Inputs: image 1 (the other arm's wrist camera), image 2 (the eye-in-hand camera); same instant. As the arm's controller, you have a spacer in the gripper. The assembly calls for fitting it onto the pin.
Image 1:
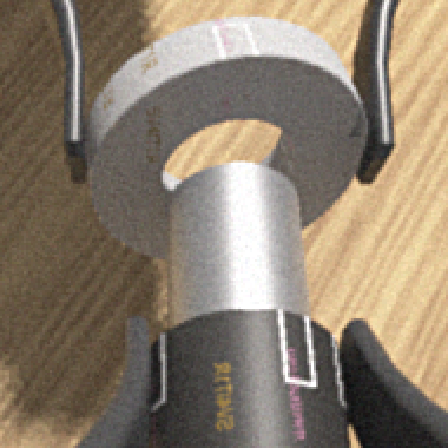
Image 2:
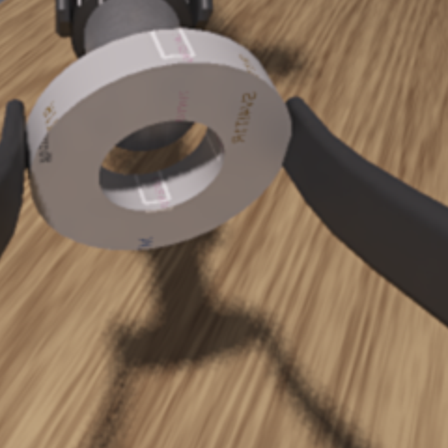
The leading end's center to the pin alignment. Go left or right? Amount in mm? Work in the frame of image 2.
0.0 mm

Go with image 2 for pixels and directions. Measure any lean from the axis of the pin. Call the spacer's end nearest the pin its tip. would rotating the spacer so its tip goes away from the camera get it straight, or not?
yes

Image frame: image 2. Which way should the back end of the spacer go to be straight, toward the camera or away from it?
Toward the camera, by 6°.

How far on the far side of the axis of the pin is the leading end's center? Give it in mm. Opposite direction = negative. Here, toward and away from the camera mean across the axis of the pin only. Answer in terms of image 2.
-0.1
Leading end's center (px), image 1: (229, 173)
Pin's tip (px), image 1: (231, 207)
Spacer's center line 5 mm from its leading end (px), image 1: (223, 154)
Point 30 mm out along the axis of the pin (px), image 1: (223, 85)
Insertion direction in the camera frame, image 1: [-0.01, 0.88, -0.48]
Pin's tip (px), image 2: (144, 109)
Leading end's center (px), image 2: (148, 132)
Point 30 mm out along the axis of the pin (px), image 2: (162, 212)
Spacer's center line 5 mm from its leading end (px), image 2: (155, 150)
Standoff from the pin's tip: 7.8 mm
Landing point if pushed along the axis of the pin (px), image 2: (144, 109)
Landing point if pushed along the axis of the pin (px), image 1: (231, 207)

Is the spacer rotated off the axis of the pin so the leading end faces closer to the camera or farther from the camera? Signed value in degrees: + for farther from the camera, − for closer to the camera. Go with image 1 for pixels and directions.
-3
